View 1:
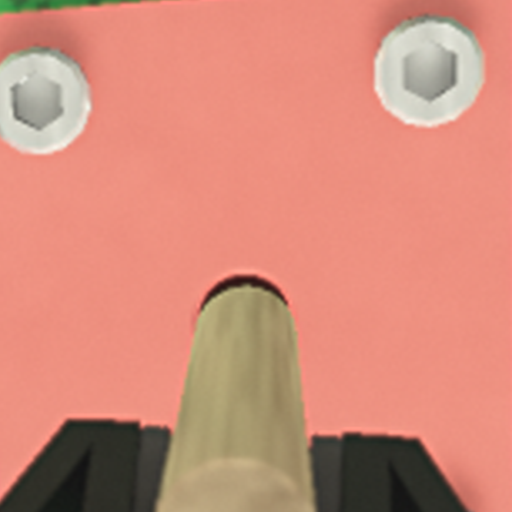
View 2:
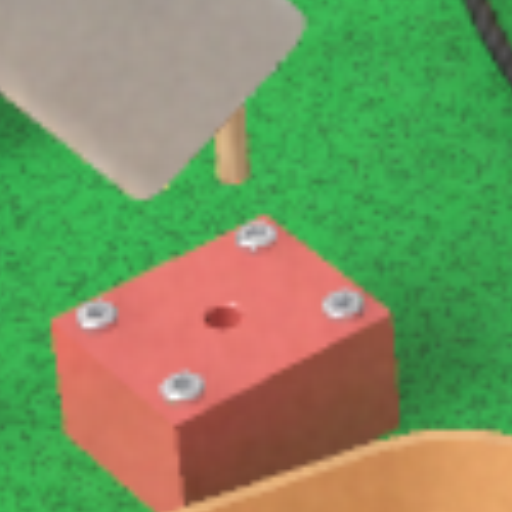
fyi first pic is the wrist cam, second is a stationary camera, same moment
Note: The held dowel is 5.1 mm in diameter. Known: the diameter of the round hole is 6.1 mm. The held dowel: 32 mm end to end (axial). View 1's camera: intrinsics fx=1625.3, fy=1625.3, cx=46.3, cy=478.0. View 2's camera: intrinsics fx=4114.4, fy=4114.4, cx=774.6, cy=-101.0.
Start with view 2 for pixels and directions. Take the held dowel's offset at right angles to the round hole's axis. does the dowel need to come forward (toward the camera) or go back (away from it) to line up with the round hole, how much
forward, 1.7 mm

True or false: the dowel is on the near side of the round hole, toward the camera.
False

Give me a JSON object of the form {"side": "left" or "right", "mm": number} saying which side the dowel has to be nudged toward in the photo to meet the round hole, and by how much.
{"side": "left", "mm": 3.9}

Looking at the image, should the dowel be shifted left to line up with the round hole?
Yes
